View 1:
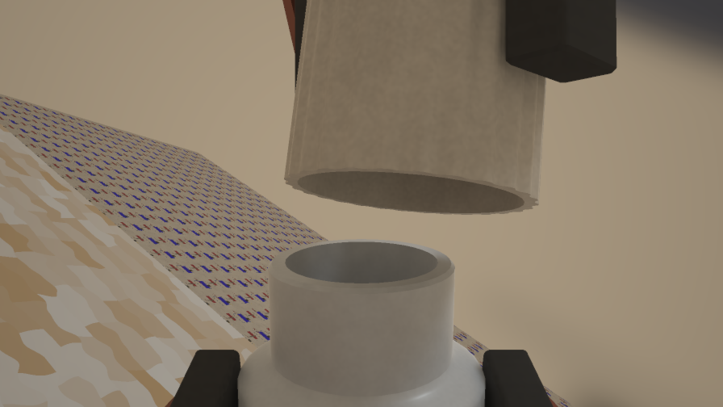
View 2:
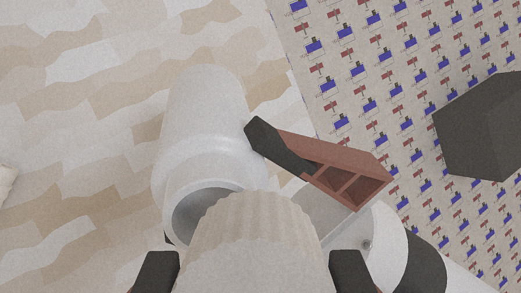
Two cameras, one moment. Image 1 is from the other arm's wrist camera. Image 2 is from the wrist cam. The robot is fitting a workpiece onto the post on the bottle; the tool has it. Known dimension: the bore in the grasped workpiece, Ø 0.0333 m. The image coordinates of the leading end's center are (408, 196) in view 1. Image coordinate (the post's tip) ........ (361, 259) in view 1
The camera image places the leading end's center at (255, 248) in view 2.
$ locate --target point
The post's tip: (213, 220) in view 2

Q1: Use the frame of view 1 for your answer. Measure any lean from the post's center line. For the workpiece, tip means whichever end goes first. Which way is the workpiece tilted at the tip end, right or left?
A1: Left
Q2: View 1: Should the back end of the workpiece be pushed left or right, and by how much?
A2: Left, 5°
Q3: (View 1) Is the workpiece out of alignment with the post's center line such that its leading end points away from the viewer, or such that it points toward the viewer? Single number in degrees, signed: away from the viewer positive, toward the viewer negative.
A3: -17
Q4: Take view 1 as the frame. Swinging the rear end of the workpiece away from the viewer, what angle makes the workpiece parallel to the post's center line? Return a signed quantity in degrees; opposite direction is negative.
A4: -17
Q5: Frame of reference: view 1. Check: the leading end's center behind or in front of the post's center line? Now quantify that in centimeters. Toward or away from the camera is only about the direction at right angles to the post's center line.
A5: 0.9 cm in front
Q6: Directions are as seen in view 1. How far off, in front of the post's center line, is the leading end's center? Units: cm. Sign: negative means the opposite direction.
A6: +0.9
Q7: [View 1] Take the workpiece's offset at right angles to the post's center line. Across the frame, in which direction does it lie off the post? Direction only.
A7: right
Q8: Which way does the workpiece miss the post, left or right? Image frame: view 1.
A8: right
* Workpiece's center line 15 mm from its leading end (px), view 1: (417, 100)
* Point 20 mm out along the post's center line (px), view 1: (361, 143)
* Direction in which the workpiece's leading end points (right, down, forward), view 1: [-0.11, 0.99, -0.13]
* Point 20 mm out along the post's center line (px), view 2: (215, 268)
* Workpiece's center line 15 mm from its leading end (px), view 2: (254, 277)
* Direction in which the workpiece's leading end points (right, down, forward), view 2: [0.00, -0.22, 0.98]
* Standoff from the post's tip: 1.2 cm
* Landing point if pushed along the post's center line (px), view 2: (250, 220)
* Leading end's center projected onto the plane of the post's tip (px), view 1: (406, 276)
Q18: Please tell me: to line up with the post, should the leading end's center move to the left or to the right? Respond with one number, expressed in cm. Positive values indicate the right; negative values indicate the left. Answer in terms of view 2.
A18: -1.2
